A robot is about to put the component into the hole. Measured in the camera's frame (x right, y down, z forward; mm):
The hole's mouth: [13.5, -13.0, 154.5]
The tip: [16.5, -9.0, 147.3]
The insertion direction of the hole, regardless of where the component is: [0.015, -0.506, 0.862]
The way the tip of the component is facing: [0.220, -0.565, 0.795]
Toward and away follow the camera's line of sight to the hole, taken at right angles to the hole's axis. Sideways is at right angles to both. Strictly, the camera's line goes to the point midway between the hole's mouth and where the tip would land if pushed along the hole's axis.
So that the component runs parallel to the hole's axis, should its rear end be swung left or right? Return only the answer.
Right
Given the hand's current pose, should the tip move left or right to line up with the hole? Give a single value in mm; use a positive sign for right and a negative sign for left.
-3
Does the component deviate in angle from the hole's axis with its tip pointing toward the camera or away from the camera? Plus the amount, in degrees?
Toward, 3°
